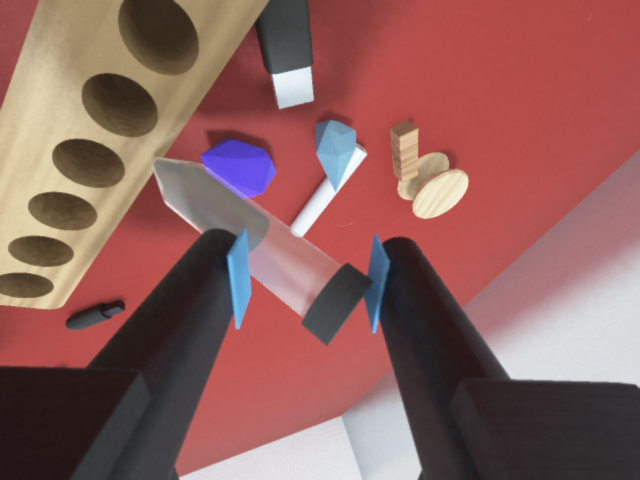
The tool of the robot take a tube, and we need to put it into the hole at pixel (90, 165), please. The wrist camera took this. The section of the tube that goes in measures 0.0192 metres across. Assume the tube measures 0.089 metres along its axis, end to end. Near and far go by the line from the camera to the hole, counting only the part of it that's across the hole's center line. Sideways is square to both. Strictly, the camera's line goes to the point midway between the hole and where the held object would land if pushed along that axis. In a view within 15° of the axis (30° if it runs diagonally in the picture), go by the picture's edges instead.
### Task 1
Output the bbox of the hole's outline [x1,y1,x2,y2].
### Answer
[52, 138, 125, 188]
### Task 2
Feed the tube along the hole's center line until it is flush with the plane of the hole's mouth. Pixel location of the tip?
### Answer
[158, 157]
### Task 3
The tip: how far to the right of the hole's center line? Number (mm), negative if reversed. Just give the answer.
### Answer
19.3
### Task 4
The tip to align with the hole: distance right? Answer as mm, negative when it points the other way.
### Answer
-19.3
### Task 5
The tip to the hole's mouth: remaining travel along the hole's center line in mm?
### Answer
4.0 mm
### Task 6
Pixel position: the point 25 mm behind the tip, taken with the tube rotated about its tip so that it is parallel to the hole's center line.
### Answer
[154, 206]
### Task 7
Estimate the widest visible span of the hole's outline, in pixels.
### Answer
75
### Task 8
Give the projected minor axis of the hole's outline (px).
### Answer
46
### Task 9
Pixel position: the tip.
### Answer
[157, 163]
